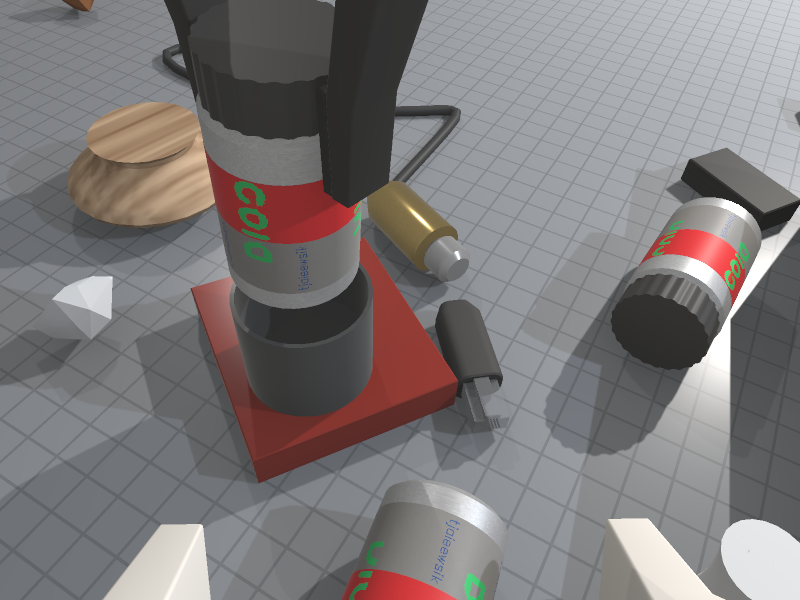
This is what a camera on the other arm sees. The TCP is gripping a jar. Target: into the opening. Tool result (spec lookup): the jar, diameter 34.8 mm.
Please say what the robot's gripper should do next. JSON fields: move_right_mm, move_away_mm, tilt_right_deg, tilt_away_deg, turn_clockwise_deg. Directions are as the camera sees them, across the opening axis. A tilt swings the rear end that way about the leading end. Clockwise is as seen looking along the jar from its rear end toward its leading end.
{"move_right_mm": 0.9, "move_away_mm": 1.0, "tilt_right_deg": -2, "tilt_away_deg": 4, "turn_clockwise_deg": 0}
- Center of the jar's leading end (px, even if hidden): [295, 262]
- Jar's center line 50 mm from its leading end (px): [282, 103]
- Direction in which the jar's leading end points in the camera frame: [-0.08, 0.63, 0.78]
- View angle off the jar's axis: 42 degrees
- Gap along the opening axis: 12.8 mm
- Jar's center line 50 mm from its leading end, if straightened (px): [274, 94]
